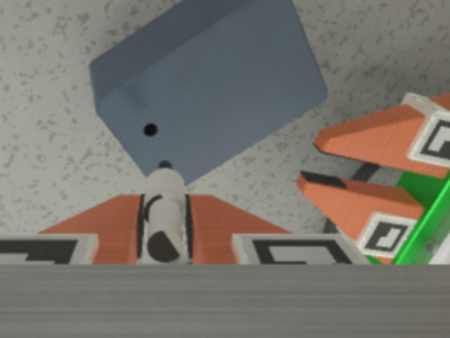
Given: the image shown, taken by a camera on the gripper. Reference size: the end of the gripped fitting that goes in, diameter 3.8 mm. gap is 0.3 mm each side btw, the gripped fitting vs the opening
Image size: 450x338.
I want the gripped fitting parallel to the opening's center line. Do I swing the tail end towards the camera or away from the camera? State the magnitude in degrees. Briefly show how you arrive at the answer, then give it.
If it were straight, the gripped fitting would be seen about 33° from end-on
It's seen about 18° from end-on
Its tail end leans 33 - 18 = 15° towards the camera, so its leading end points away from the camera
=> Away, 15°
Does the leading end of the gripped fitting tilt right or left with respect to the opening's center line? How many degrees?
Right, 7°
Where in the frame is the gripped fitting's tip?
(164,167)
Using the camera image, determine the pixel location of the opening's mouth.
(150,130)
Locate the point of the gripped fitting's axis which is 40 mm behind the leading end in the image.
(164,240)
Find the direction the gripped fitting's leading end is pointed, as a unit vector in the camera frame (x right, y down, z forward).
[0.00, -0.30, 0.95]
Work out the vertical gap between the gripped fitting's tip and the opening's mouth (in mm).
20.1 mm
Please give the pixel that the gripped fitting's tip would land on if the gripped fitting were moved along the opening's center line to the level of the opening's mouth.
(151,132)
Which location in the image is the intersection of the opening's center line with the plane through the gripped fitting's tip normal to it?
(164,164)
